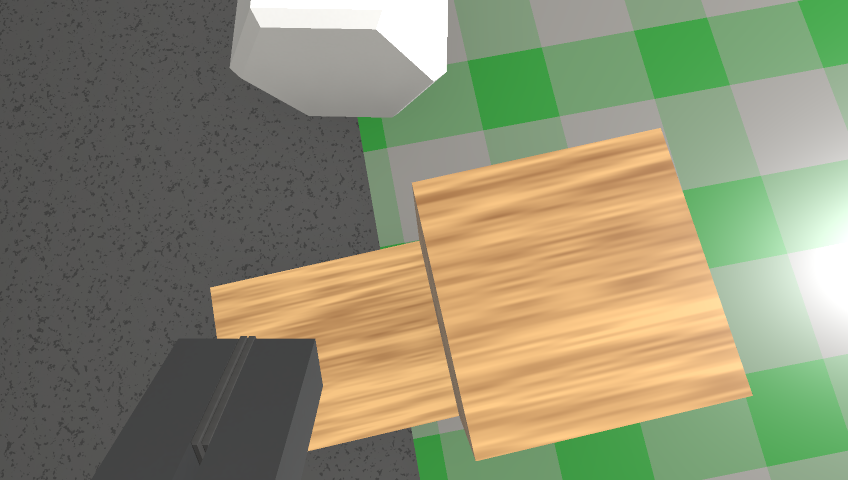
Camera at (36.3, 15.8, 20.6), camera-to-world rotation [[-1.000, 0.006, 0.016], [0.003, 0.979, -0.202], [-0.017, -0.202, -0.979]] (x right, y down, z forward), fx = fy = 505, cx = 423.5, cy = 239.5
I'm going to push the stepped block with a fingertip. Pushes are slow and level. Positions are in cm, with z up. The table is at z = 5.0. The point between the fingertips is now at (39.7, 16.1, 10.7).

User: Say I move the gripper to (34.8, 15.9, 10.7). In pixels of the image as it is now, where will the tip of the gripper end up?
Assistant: (514, 351)

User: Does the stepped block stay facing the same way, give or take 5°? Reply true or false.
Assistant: false
